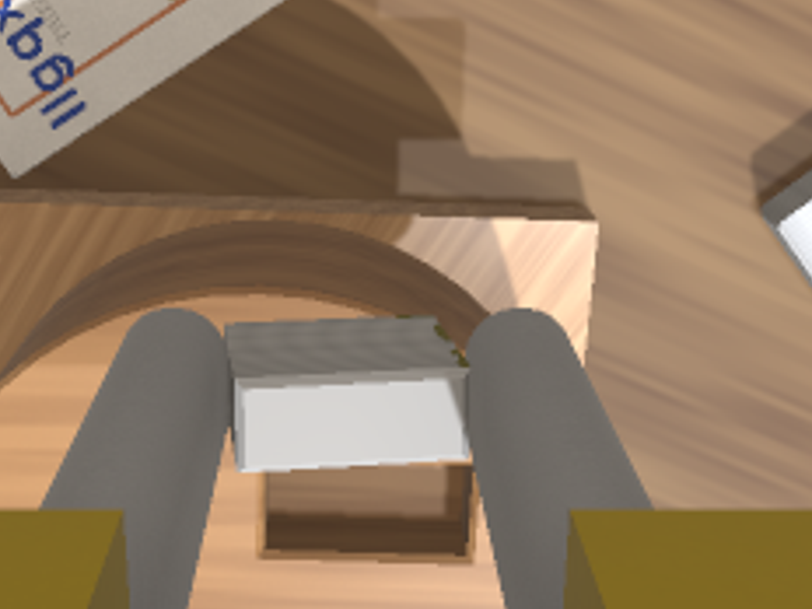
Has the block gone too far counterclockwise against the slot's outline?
Yes

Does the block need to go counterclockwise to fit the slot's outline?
No

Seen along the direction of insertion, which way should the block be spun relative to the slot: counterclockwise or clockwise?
It should be spun clockwise.

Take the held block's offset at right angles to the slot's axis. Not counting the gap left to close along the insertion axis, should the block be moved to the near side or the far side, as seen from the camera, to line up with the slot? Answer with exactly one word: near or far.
far

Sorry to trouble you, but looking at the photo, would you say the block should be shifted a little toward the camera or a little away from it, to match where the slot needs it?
away

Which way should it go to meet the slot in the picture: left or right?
Right

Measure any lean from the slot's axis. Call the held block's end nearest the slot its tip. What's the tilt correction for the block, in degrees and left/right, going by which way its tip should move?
8° right
